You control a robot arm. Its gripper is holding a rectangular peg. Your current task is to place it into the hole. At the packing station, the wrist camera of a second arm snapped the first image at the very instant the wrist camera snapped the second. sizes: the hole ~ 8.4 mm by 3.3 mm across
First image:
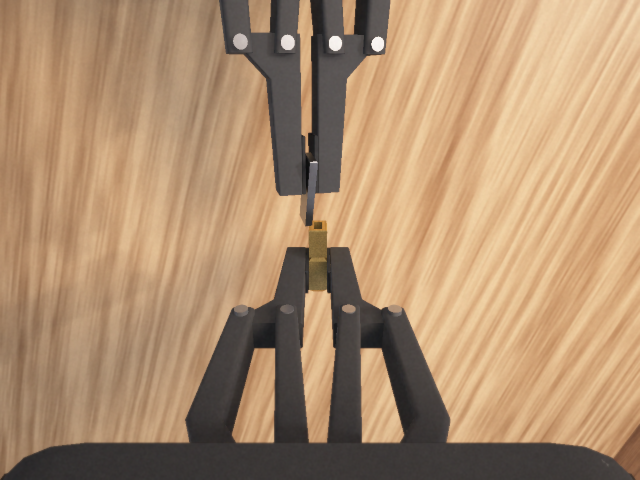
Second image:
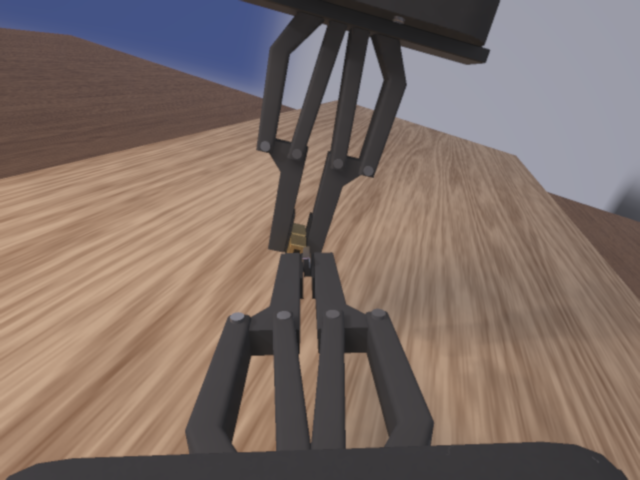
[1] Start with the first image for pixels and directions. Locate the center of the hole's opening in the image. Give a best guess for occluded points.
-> [317, 225]

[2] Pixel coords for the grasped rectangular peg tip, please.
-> [305, 220]

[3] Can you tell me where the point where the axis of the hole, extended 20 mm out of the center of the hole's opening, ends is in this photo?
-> [317, 178]

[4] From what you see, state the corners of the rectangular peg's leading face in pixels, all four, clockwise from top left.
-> [299, 215], [306, 215], [312, 226], [305, 227]

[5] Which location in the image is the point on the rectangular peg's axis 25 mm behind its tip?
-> [310, 165]

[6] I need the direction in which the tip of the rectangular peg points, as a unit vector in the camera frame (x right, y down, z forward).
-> [-0.08, 0.79, 0.61]

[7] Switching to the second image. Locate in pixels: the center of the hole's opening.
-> [295, 256]

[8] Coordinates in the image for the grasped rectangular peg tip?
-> [307, 254]

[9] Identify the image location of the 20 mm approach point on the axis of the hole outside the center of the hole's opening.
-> [294, 277]

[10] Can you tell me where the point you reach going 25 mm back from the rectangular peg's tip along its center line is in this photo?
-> [306, 265]

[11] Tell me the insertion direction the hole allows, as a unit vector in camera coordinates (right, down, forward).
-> [-0.03, -0.42, 0.91]

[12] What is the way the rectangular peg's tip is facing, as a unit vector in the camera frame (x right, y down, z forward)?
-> [-0.02, -0.14, 0.99]

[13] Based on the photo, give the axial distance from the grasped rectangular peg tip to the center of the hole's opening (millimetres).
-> 3.3 mm

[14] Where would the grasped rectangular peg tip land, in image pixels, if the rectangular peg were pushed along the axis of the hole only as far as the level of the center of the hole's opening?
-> [307, 251]

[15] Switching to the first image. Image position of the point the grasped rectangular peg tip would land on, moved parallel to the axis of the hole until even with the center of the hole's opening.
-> [305, 228]

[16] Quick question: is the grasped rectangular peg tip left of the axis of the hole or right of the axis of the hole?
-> left

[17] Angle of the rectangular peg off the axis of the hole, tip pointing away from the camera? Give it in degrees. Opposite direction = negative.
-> +15.8

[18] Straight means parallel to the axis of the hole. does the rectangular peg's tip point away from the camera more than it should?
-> yes

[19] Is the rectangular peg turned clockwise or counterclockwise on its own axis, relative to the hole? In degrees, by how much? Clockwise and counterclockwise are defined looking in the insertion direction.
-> counterclockwise, 18.5°

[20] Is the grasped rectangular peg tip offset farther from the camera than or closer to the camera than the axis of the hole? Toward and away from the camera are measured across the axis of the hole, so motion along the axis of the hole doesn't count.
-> closer

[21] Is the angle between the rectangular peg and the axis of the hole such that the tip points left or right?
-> left

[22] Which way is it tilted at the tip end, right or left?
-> left

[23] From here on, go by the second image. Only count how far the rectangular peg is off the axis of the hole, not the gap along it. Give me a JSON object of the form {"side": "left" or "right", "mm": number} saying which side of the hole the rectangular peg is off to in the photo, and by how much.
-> {"side": "right", "mm": 5.7}

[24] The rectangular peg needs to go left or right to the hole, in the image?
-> Left

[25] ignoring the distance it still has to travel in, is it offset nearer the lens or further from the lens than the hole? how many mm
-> nearer the lens, 2.8 mm

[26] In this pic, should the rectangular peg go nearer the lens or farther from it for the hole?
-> Farther
